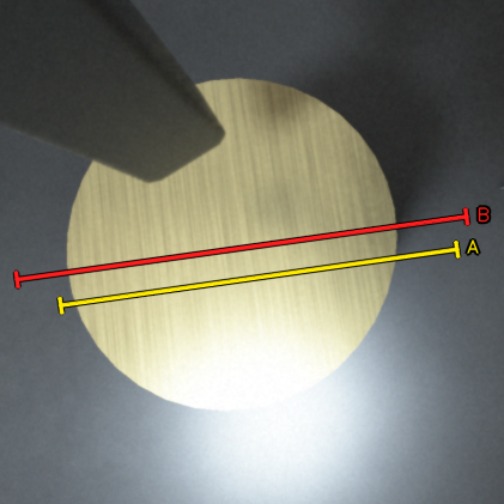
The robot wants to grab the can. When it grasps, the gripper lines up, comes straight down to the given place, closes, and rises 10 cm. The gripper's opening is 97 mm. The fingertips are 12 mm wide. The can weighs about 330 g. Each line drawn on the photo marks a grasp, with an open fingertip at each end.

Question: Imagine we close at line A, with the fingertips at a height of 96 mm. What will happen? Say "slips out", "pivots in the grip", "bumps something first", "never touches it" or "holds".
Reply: holds
